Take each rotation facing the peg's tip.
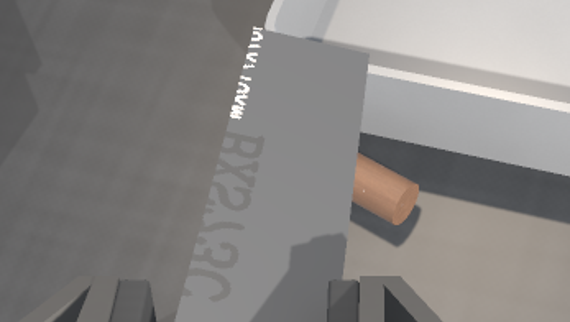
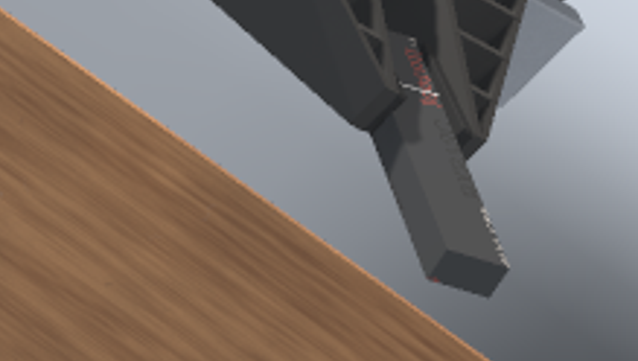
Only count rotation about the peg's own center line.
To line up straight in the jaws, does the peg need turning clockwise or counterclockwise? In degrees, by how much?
clockwise, 13 deg

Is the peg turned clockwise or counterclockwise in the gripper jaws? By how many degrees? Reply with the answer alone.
counterclockwise, 13 deg
